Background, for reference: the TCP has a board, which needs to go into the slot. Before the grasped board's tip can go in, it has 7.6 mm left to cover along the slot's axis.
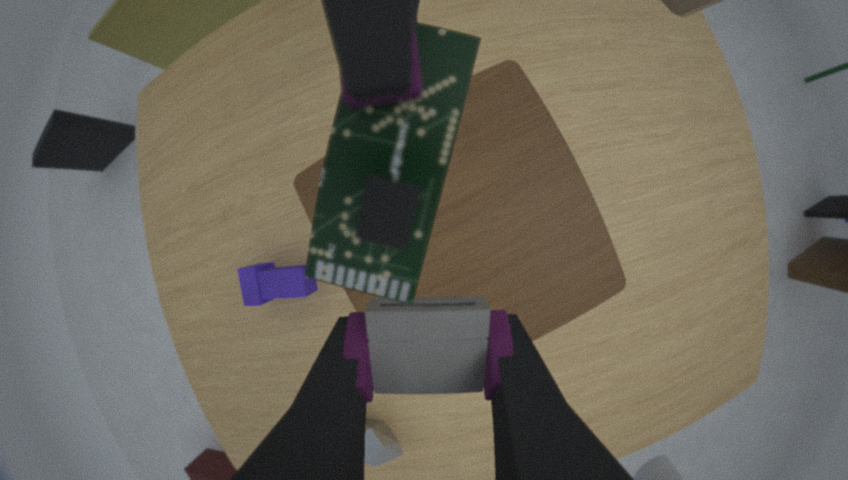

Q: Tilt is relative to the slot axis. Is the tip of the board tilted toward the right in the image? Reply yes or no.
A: no

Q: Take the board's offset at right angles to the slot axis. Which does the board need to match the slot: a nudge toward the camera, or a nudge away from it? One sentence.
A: It needs a nudge away from the camera.

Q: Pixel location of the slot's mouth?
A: (427, 303)

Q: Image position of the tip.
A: (358, 289)

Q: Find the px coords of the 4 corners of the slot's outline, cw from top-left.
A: (380, 302), (474, 300), (475, 304), (379, 305)

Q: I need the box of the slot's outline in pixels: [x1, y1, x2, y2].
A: [379, 300, 475, 305]

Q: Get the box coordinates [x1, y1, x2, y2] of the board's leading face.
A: [304, 274, 412, 305]

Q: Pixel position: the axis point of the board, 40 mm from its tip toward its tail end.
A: (409, 70)

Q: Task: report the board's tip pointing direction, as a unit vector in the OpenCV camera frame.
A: [-0.24, 0.94, 0.22]

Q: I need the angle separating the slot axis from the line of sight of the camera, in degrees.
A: 65°

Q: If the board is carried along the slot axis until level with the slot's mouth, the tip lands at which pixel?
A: (361, 325)

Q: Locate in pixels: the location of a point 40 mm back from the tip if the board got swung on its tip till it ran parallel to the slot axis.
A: (349, 66)

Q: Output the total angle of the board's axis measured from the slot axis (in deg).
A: 15°
